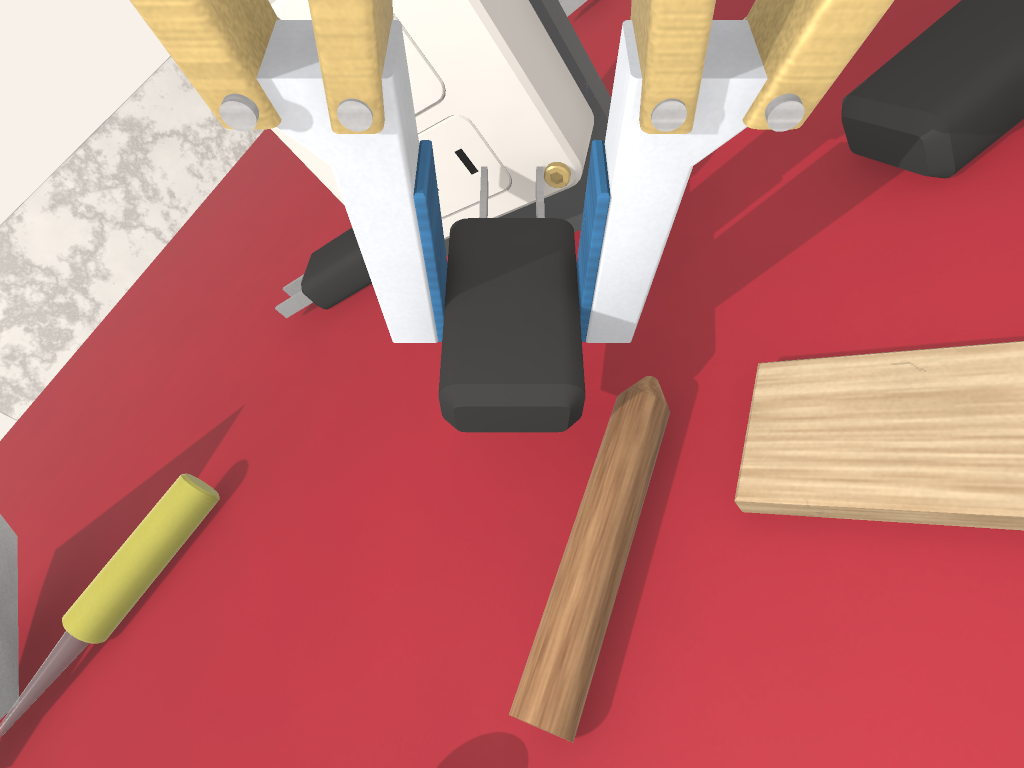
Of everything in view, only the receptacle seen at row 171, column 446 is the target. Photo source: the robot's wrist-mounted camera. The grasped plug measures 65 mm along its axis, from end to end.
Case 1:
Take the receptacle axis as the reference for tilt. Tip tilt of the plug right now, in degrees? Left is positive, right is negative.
+12°

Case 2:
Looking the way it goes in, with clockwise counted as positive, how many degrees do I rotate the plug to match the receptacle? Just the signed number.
-35

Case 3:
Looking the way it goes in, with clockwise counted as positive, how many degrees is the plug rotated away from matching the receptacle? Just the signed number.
+35

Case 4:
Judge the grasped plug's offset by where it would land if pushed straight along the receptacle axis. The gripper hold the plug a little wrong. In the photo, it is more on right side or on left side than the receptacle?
Right side

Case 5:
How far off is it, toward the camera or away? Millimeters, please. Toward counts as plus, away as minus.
+7.9 mm

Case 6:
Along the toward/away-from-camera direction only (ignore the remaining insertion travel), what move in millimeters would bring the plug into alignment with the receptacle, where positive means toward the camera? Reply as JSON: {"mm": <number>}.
{"mm": -7.9}
